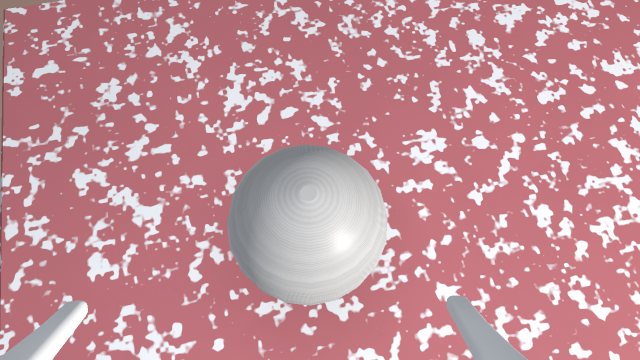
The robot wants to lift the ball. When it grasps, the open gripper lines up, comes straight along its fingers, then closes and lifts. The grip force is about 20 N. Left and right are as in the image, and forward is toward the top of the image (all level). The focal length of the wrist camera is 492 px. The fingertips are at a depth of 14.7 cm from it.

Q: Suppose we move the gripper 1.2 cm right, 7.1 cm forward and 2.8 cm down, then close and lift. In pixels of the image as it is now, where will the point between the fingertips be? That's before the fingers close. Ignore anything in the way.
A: (310, 142)

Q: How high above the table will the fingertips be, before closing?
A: 7.3 cm

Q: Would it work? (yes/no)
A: no

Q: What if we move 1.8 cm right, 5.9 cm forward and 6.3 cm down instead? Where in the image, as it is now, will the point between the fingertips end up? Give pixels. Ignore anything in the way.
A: (321, 200)

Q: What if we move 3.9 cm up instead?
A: (258, 274)
